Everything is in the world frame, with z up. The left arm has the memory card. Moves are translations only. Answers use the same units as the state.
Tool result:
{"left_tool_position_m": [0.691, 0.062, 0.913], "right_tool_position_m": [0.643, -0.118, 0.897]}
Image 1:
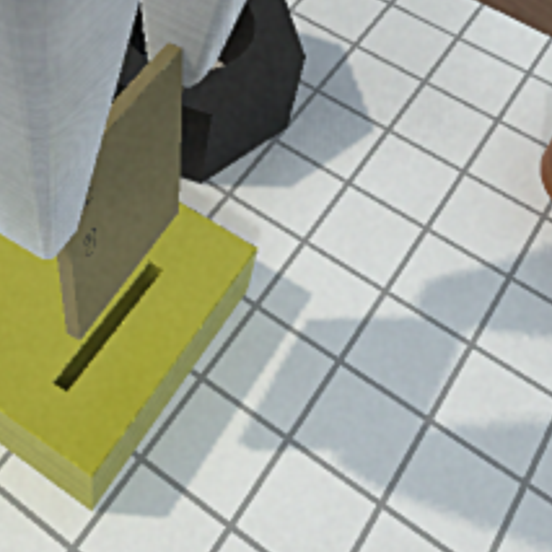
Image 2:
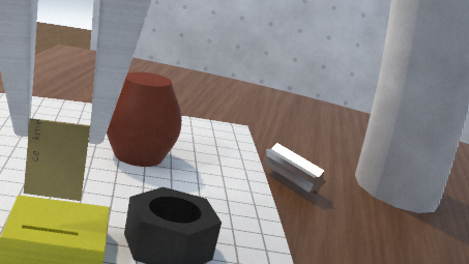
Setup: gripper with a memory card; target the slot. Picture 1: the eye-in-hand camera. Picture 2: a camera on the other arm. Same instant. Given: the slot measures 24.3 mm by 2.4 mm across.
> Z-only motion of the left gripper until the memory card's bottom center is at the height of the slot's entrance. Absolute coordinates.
[0.691, 0.062, 0.896]

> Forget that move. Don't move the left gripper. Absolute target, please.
[0.691, 0.062, 0.913]
